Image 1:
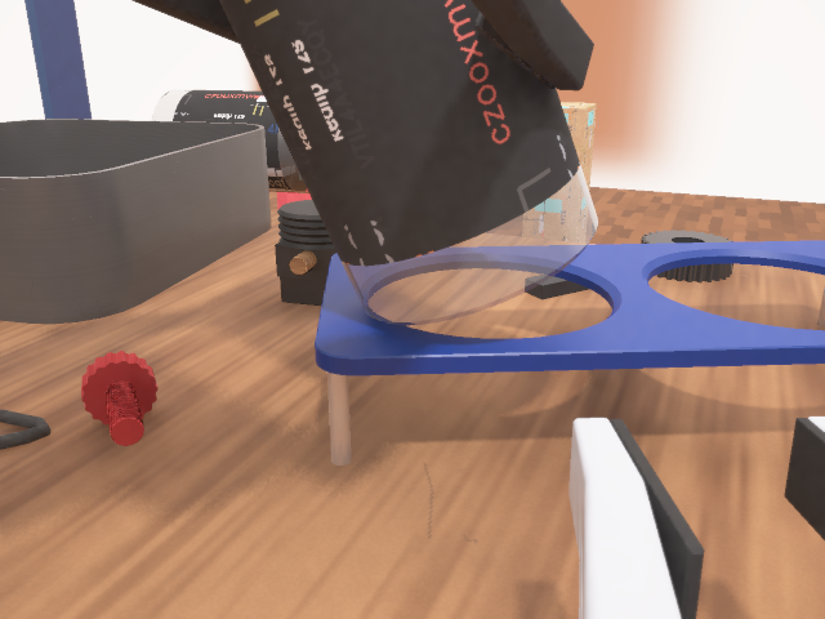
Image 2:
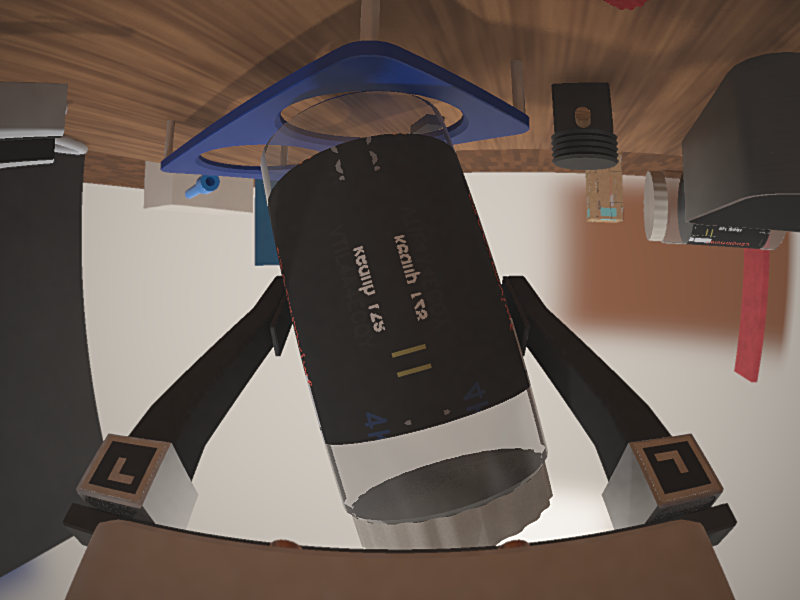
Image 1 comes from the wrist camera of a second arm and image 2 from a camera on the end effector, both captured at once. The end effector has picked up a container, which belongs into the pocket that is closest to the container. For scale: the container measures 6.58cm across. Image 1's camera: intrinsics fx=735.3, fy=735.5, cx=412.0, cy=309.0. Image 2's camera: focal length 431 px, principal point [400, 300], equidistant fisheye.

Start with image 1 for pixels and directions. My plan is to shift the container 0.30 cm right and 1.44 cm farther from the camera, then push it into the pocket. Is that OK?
Not yet. Swing the container's back end 22° right and 4° farther from the camera, pivoting on its leading end. Then make that move, and guide it straight in.
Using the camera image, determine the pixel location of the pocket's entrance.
[488, 289]
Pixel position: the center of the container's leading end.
[478, 264]
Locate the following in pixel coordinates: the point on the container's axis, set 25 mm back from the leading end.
[444, 178]
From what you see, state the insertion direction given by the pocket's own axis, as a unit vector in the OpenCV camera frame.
[0.00, 0.94, 0.35]
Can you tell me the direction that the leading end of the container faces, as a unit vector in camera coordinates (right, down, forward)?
[0.38, 0.86, 0.34]
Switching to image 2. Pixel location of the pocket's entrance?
[371, 125]
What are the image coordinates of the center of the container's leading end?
[352, 145]
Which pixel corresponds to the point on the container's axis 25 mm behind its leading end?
[369, 208]
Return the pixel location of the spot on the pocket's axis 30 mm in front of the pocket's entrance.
[370, 200]
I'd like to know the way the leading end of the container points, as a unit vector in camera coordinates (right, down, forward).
[-0.27, -0.95, 0.15]
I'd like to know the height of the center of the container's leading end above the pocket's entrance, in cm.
1.16
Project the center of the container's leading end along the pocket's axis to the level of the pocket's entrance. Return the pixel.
[353, 115]
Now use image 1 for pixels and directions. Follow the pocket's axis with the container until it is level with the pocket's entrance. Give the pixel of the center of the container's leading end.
[477, 305]
